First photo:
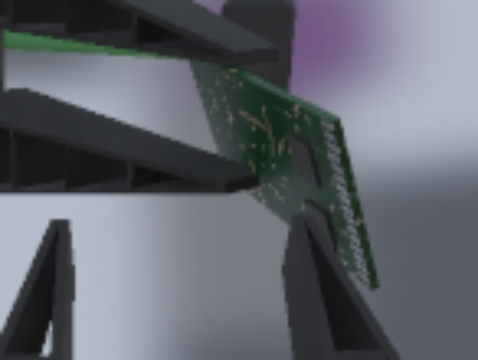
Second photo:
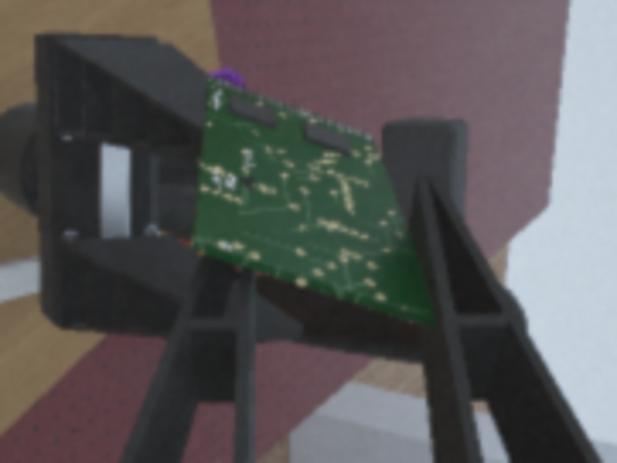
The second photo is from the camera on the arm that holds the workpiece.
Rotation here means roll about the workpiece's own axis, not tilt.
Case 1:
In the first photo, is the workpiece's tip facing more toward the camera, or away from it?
toward

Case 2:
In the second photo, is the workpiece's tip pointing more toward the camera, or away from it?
away

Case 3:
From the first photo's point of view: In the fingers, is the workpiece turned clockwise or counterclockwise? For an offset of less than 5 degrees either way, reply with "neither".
counterclockwise
